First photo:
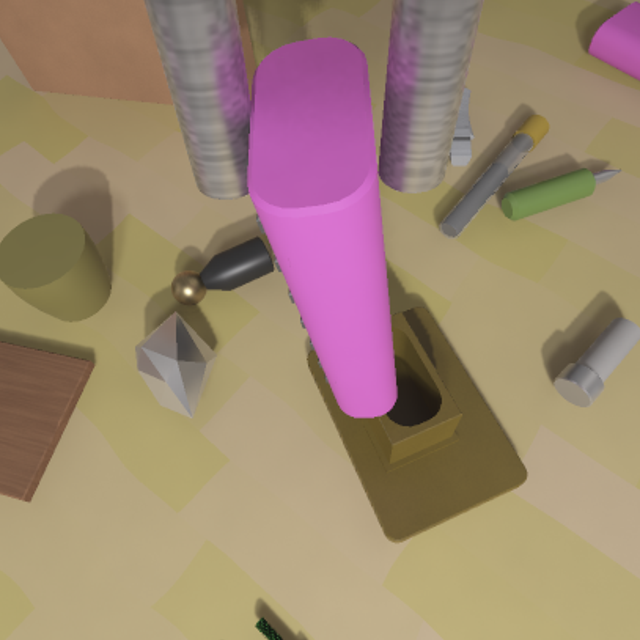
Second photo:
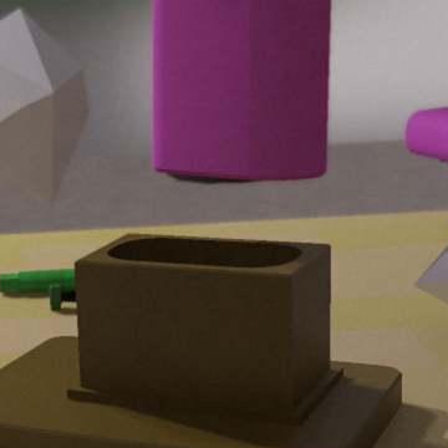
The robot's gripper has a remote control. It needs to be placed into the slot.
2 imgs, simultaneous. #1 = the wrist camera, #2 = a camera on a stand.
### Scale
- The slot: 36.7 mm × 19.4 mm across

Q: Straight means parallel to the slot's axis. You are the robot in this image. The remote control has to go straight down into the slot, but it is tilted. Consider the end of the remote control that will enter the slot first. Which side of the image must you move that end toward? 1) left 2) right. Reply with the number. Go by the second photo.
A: 2
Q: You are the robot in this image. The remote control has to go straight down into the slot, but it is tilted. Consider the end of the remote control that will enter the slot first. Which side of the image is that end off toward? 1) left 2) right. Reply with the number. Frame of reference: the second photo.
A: 1
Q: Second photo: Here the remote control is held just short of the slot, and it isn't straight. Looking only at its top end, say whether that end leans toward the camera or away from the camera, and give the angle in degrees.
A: Away from the camera, 5°
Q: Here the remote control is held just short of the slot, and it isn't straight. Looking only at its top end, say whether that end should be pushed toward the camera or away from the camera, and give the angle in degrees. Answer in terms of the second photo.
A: Toward the camera, 5°
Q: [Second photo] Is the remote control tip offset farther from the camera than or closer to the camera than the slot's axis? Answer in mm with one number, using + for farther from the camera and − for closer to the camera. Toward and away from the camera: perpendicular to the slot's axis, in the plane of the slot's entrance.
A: 9.0
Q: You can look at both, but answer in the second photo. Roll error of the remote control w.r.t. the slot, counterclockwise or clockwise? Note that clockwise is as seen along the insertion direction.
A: Clockwise
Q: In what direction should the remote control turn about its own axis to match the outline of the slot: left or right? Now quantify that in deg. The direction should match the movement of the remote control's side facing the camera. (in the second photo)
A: Right, 22°
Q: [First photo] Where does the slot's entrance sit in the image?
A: (397, 373)
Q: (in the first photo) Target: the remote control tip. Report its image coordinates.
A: (364, 362)
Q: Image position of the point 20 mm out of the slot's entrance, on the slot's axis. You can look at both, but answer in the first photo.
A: (400, 348)
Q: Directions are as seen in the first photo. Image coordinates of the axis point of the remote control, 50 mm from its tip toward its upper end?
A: (346, 282)
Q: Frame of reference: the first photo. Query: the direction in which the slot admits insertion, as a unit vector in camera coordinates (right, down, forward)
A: [0.09, 0.48, 0.88]
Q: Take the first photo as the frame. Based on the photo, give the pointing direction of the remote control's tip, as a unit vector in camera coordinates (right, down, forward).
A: [0.17, 0.44, 0.88]
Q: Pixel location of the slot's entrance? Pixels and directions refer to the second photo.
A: (203, 252)
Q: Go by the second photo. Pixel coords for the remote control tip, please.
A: (236, 173)
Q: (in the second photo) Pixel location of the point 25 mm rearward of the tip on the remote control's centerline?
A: (238, 40)
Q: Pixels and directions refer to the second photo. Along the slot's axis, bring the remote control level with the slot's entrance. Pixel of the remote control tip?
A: (237, 240)
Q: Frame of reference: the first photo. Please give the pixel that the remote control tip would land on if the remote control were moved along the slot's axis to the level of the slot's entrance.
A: (364, 378)
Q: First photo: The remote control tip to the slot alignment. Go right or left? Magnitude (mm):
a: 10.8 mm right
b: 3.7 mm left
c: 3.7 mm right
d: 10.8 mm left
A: a
